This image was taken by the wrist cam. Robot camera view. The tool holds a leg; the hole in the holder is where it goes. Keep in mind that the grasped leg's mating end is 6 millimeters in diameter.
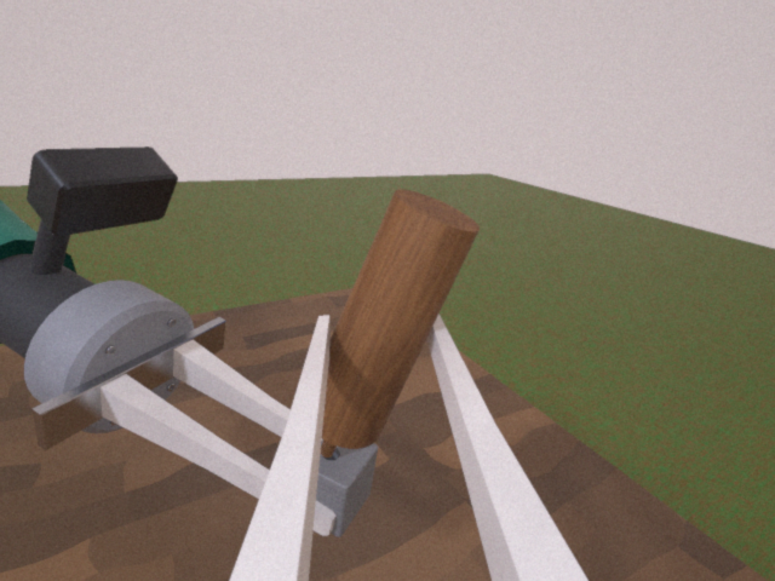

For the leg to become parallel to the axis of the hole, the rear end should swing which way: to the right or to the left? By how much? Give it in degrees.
14° left
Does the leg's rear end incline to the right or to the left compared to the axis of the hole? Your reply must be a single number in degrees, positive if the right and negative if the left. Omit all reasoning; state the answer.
14
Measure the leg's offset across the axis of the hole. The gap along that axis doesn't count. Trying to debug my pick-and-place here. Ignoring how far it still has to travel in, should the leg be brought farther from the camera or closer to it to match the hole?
Farther
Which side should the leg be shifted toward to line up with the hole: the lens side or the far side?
the far side
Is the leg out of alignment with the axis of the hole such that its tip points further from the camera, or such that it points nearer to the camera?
Further
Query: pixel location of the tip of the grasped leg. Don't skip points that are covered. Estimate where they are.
(326, 452)
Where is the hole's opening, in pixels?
(331, 453)
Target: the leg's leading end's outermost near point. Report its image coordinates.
(325, 457)
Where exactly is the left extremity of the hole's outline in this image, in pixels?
(322, 452)
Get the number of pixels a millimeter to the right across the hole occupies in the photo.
2.4
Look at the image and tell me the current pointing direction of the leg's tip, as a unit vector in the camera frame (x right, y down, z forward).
[-0.37, 0.84, 0.41]
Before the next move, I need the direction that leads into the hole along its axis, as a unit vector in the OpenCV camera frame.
[-0.14, 0.90, 0.41]
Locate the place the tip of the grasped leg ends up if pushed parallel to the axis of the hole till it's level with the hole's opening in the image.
(325, 457)
